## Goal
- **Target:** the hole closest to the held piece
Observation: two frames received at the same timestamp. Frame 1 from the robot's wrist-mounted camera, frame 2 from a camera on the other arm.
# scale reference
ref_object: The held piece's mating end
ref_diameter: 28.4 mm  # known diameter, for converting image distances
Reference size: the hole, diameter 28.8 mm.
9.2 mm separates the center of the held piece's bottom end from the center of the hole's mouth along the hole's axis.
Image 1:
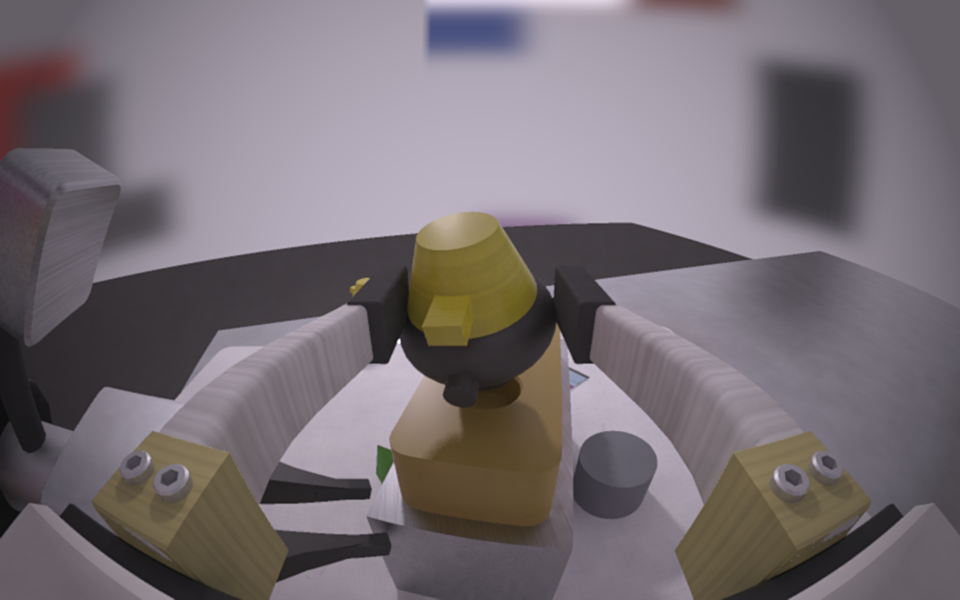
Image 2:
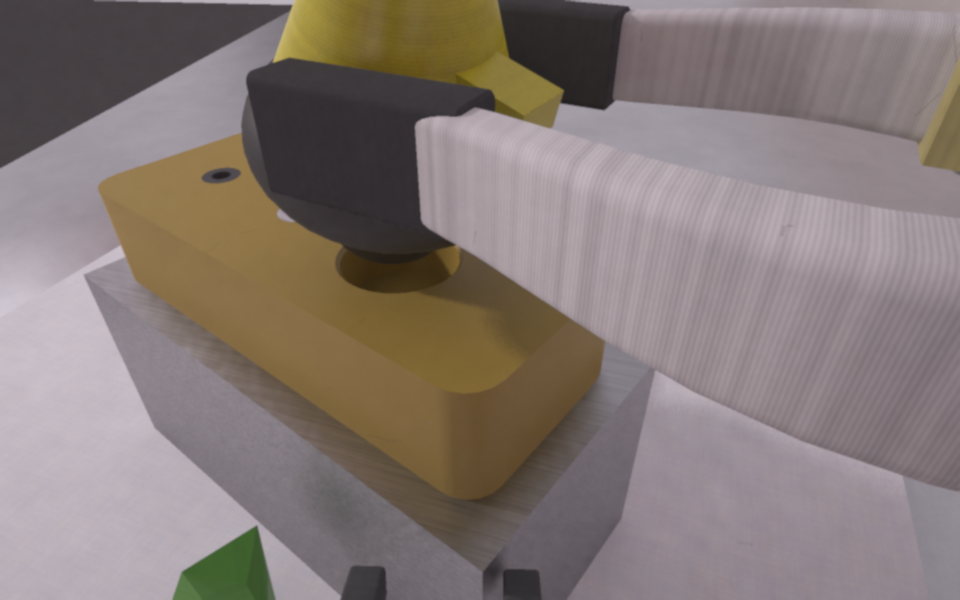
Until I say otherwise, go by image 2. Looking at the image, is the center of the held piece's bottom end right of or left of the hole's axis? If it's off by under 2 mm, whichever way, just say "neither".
neither

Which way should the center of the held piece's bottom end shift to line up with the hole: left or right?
right

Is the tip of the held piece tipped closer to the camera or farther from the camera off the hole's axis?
farther

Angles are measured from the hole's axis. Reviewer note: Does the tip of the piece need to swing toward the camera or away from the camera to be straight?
The tip needs to swing 16.8° toward the camera.

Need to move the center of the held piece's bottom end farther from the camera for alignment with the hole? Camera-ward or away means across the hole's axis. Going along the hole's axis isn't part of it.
no

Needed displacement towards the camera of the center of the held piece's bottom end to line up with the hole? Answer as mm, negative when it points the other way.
1.3

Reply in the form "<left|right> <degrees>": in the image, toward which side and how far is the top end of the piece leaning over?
right 6.5

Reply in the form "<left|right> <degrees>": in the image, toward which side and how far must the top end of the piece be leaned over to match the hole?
left 6.5
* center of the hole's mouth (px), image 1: (486, 386)
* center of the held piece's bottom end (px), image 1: (486, 365)
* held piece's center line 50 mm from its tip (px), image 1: (463, 259)
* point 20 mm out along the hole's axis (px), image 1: (486, 344)
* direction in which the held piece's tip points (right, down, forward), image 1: [0.16, 0.79, 0.59]
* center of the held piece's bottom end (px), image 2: (389, 220)
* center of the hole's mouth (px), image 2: (400, 256)
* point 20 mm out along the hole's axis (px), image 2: (392, 179)
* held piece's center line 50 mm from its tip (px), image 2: (401, 9)
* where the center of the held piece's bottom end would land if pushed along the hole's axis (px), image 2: (393, 254)
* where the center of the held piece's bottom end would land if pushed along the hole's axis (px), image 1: (486, 383)

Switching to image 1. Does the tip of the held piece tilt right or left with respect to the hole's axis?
right

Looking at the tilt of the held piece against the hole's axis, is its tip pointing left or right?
right
